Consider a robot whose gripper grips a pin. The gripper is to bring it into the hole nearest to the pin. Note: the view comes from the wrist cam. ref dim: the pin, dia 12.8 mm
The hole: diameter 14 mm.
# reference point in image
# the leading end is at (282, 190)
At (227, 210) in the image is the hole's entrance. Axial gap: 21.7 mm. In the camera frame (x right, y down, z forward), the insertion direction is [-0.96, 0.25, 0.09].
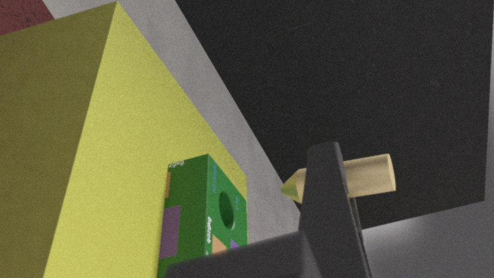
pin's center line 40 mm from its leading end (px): (391, 172)
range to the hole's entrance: 17.1 cm
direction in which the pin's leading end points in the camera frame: [-0.96, 0.19, 0.22]
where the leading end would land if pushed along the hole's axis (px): (225, 204)
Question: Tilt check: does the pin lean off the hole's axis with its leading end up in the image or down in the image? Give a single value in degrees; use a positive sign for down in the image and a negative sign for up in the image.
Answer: -4
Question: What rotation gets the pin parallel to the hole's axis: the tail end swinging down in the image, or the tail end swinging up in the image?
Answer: up
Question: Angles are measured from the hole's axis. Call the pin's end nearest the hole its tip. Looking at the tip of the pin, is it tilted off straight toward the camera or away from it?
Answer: Away
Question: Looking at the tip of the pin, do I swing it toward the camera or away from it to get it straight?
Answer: Toward
